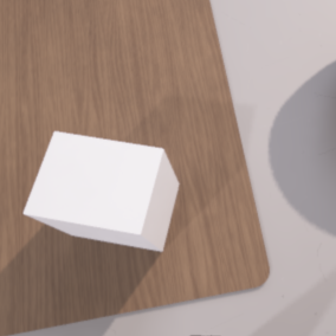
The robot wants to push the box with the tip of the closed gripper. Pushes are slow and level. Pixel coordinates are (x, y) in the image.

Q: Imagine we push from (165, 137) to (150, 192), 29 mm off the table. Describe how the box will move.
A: It slides, and turns clockwise by about 35° (seen from above).
